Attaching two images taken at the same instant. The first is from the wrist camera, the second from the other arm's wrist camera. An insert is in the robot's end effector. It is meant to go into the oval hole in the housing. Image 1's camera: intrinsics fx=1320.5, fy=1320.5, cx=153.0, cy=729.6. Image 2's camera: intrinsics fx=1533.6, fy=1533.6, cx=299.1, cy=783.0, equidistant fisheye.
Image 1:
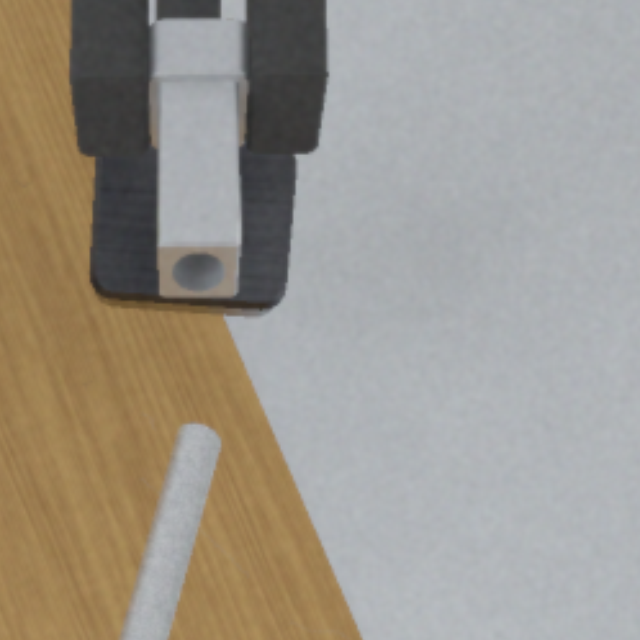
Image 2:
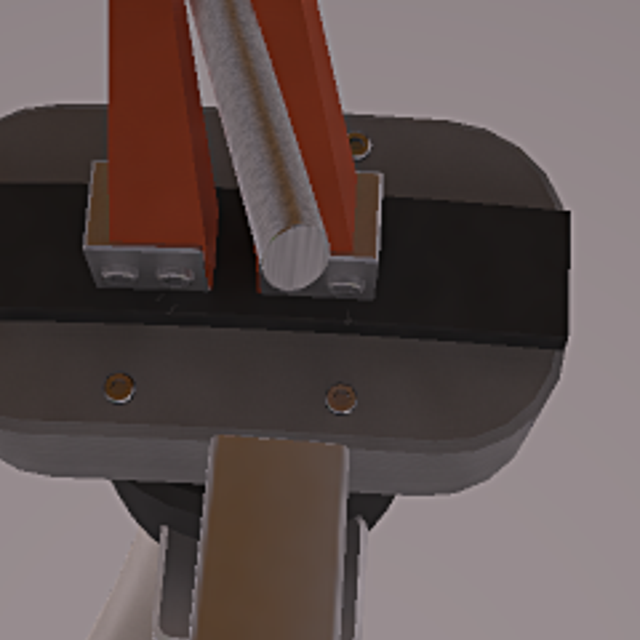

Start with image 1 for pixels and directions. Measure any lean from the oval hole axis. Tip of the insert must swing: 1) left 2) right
1
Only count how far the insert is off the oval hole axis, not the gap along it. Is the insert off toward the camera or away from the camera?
away from the camera
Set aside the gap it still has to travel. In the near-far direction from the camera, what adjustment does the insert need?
Move it nearer the camera.
